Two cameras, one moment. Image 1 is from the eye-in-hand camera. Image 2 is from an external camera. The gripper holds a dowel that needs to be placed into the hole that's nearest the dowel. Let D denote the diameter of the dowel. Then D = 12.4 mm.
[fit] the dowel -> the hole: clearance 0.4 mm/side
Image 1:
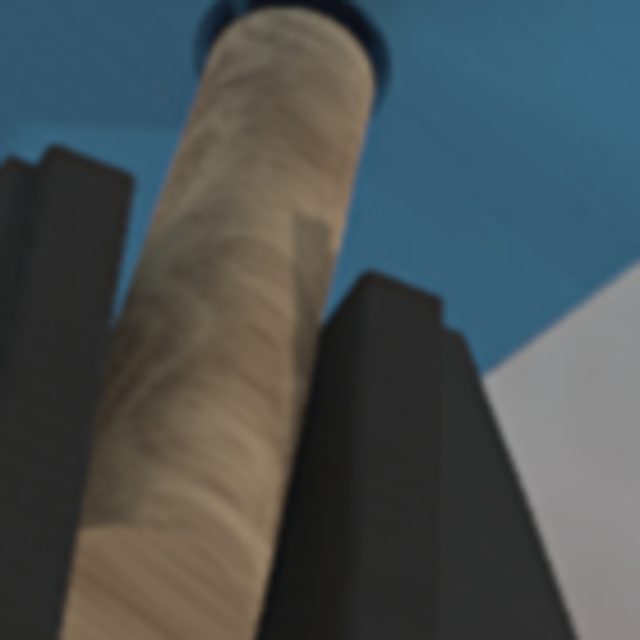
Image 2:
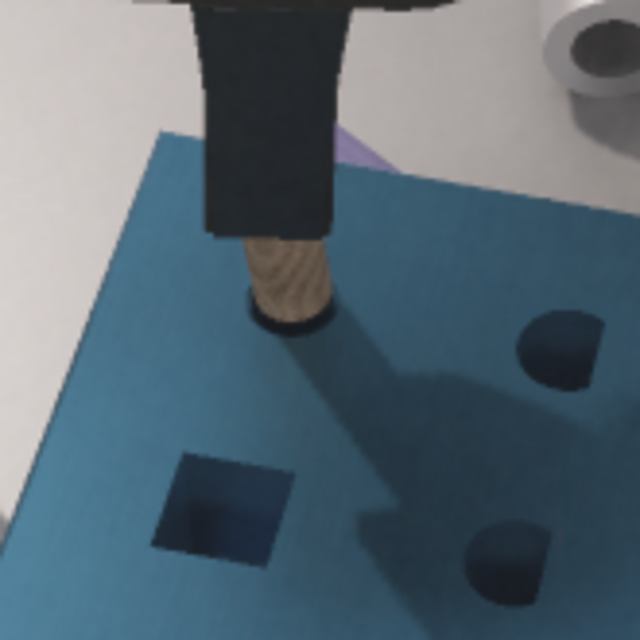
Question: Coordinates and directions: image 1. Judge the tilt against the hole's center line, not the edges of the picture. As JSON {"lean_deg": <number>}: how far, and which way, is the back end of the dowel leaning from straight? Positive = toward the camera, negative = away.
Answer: {"lean_deg": 5}
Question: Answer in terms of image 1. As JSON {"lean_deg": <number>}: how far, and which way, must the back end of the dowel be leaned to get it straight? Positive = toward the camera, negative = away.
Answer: {"lean_deg": -5}
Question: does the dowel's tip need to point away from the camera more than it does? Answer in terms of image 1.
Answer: no
